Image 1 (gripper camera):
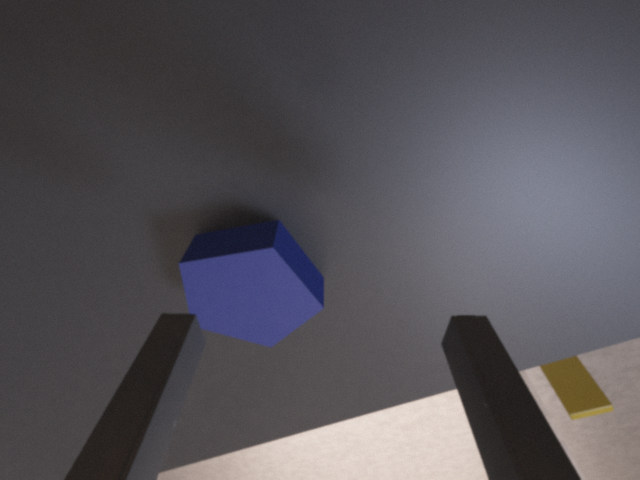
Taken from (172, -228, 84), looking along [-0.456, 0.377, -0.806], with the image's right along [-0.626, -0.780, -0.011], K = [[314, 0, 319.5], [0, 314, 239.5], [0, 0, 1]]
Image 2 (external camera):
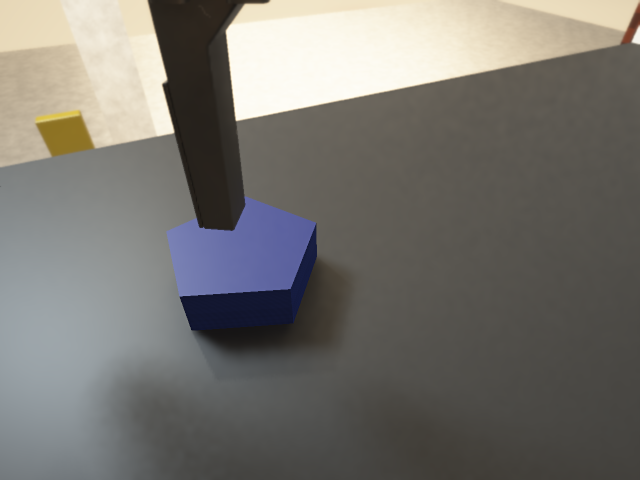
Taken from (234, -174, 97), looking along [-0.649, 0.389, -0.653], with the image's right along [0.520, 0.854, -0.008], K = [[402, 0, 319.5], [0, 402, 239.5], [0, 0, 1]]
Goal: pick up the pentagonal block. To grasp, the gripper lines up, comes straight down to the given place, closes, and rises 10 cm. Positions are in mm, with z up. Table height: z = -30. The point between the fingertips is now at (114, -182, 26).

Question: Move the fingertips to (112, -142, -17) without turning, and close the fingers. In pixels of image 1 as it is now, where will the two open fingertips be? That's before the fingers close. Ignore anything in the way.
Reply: (178, 288) and (335, 289)

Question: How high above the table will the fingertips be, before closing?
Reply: 13 mm

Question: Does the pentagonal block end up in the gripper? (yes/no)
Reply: yes
